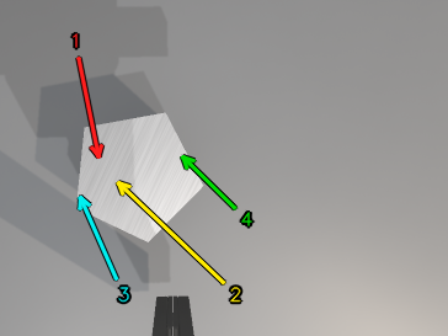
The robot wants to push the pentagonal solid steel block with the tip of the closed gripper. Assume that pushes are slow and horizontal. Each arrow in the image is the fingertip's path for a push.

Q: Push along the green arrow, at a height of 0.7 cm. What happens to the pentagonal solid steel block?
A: It slides, and turns counterclockwise by about 25° (seen from above).
